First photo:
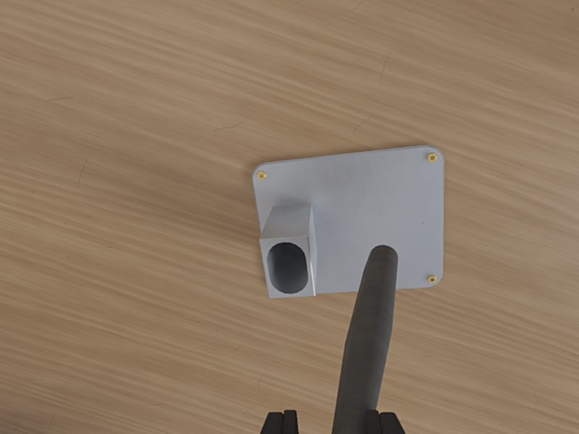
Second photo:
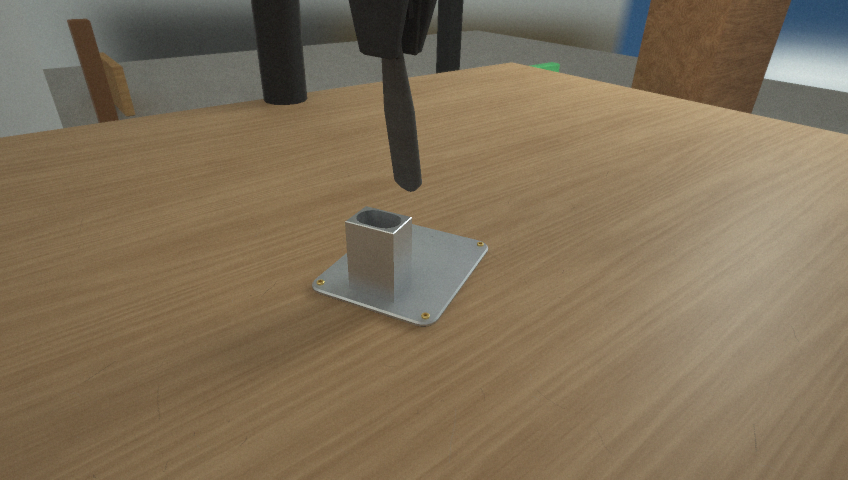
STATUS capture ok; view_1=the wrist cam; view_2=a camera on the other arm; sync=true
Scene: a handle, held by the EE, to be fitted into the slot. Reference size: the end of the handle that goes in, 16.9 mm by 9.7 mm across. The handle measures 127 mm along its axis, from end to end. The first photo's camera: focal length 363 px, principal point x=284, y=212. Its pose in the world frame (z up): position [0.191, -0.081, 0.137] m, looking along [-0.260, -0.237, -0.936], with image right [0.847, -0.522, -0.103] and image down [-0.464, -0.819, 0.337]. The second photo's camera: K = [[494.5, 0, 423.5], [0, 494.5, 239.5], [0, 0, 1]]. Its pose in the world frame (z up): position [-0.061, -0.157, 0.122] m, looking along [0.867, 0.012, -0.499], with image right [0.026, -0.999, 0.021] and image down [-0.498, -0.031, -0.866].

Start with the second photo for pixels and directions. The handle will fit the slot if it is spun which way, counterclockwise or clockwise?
counterclockwise
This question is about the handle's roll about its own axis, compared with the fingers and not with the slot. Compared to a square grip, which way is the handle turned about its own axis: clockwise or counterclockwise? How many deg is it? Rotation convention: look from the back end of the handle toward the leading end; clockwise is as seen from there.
clockwise, 18 degrees
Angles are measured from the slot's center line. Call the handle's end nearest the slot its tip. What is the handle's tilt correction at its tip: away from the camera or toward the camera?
The tip needs 11° toward the camera.
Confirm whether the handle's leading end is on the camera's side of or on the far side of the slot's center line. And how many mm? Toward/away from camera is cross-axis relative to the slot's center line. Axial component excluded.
far side, 31.4 mm
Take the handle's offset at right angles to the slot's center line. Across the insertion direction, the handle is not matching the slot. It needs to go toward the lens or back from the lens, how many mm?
Toward the lens, 31.4 mm.
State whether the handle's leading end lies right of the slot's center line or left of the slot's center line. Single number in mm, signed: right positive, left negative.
+15.1
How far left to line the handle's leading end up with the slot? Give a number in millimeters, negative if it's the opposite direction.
+15.1
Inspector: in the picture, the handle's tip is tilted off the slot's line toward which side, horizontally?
Right
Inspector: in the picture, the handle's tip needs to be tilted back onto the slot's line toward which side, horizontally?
Left
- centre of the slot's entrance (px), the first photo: x=287, y=268
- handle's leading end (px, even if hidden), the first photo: x=381, y=260
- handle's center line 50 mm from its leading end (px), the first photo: x=364, y=356
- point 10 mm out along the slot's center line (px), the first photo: x=284, y=282
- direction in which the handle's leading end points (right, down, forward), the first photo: [0.32, -0.34, 0.89]
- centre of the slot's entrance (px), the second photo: x=378, y=218
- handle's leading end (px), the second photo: x=408, y=187
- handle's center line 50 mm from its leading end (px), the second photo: x=397, y=97
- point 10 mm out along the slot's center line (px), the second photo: x=378, y=199
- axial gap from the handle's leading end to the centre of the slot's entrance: 2.5 mm
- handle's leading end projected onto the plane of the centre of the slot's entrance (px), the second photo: x=408, y=191
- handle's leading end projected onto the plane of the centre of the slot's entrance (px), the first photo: x=380, y=257
